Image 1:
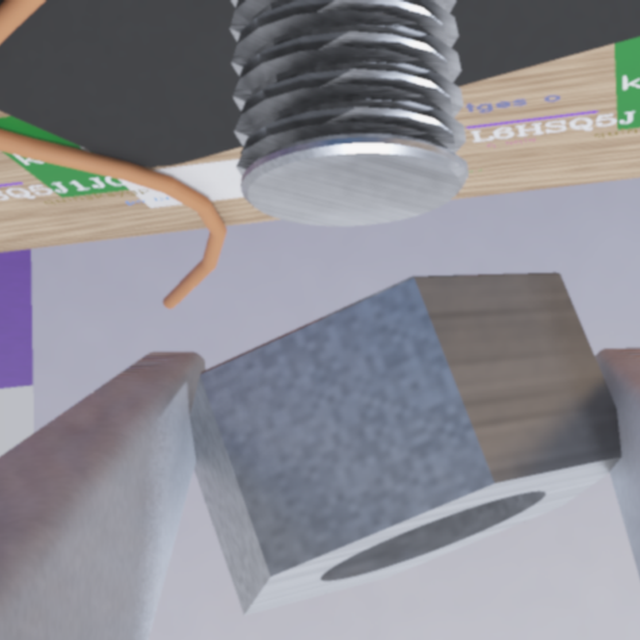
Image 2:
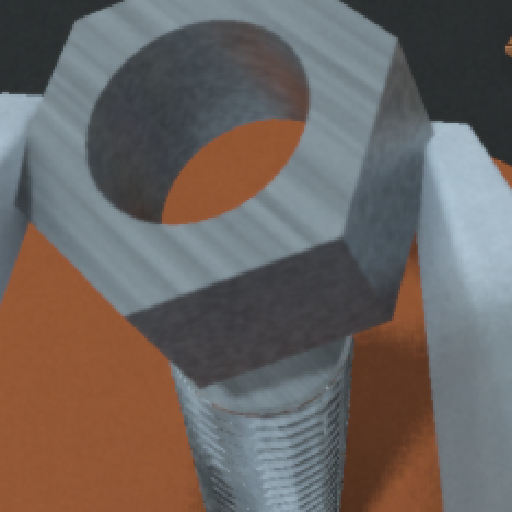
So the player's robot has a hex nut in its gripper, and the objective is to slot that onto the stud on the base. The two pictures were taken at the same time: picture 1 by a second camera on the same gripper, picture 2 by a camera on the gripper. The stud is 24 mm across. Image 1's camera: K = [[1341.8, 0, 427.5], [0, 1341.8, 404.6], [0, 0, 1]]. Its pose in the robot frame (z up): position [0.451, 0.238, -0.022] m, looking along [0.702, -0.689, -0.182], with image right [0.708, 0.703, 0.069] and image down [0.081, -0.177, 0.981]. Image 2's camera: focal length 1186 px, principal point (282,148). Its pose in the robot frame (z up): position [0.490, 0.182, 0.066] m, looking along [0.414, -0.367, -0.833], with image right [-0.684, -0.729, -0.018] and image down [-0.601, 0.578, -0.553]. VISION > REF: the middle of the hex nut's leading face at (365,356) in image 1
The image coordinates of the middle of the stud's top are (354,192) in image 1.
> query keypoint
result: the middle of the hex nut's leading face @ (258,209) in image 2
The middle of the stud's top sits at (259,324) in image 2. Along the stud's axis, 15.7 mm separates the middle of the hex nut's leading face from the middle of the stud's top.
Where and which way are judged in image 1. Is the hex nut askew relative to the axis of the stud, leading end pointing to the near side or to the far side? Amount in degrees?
Far side, 3°

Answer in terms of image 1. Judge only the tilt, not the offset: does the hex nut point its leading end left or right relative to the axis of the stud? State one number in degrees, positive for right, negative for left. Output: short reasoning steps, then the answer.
Leading end at (365,356)
20 mm back along its center line: (432,533)
If it were straight, that would be at (377,546)
The difference has a component of 55.8 px right
At about 9.74 px/mm, that's 55.8 / 9.74 = 5.7 mm
Its back end leans asin(5.7 / 20) = 17° that way, so its leading end points left
Answer: -17

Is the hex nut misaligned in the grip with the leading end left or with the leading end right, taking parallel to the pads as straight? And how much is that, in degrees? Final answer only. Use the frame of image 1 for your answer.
Left, 20°

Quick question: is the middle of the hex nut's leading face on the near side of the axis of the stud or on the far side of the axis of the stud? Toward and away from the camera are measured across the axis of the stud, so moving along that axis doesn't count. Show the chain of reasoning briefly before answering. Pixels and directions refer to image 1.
Image 1: leading end at (365,356), stud at (354,192)
Image 2: leading end at (258,209), stud at (259,324)
Let g be the gap along the axis, d the offset away from image 1's camera, and s the offset to the right in image 1
s ≈ 0.1 mm
In image 1 it looks 17.2 mm out along the axis: 0.94 g + 0.34 d = 17.2
In image 2 it looks 13.2 mm out along the axis: 0.43 g + 0.89 d + 0.14 s = 13.2
Solving: g = 15.7 mm, d = 7.2 mm
Answer: Far side
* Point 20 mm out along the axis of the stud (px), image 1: (366,383)
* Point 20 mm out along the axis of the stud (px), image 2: (253,245)
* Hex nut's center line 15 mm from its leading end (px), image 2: (213,144)
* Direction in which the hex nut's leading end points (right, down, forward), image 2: [0.31, 0.50, 0.81]
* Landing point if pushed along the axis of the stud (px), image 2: (263,272)
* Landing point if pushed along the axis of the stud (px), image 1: (357,215)
